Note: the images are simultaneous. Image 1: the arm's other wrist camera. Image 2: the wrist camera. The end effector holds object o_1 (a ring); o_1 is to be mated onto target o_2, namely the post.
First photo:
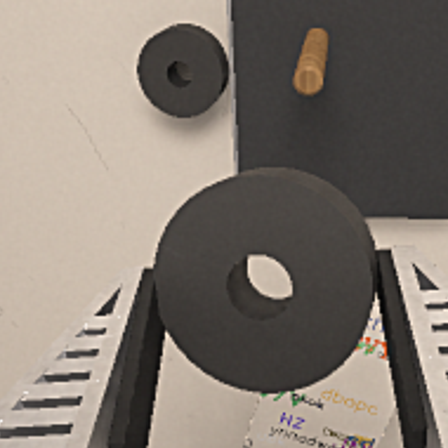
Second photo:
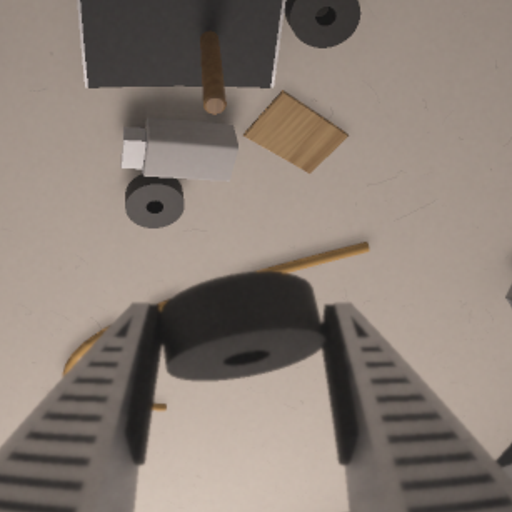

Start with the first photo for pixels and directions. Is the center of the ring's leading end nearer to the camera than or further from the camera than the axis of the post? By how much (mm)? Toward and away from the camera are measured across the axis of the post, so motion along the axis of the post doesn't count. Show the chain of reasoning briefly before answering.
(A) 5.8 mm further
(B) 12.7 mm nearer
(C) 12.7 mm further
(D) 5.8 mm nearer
The first photo: leading end at [276, 269], post at [307, 82]
The second photo: leading end at [236, 306], post at [215, 105]
Let g be the gap along the axis, d the offset away from the first photo's camera, and s the offset to the right in the first photo
s ≈ 1.3 mm
In the first photo it looks 25.8 mm out along the axis: 0.25 g + 0.97 d - 0.01 s = 25.8
In the second photo it looks 36.2 mm out along the axis: 0.51 g - 0.81 d - 0.27 s = 36.2
Solving: g = 80.8 mm, d = 5.8 mm
=> A
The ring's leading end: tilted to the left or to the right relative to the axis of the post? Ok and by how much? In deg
10° right
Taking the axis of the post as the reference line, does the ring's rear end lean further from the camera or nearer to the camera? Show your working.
Leading end at [276, 269]
10 mm back along its center line: [259, 287]
If it were straight, that would be at [268, 307]
The difference has a component of 15.2 px nearer to the camera
At about 6.63 px/mm, that's 15.2 / 6.63 = 2.3 mm
Its rear end leans asin(2.3 / 10) = 13° that way, so its leading end points further from the camera
=> Nearer
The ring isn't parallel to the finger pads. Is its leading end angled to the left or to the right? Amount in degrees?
10° right
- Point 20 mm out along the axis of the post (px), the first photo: [302, 105]
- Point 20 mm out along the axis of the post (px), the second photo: [218, 142]
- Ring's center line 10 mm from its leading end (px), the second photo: [246, 357]
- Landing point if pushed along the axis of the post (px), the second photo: [215, 88]
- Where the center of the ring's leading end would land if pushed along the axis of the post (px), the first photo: [308, 107]
